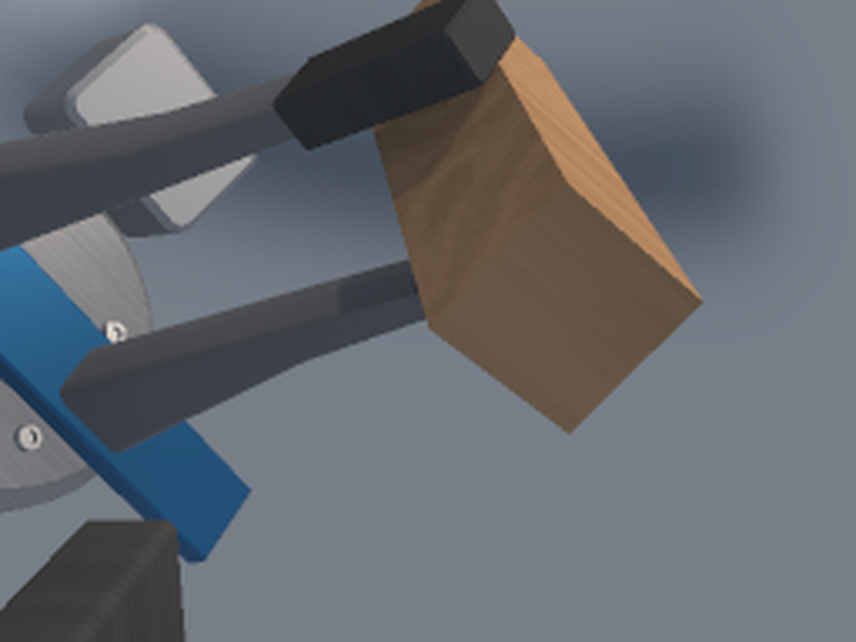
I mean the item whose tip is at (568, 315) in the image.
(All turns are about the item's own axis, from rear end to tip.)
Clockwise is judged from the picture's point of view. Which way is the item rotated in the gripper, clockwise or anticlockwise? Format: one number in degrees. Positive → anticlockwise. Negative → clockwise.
14
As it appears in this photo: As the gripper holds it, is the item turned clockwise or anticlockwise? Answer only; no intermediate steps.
Anticlockwise
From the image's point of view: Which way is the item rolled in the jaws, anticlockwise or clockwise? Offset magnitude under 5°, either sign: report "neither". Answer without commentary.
Anticlockwise
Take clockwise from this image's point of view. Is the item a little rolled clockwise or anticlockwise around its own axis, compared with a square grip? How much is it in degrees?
14° anticlockwise
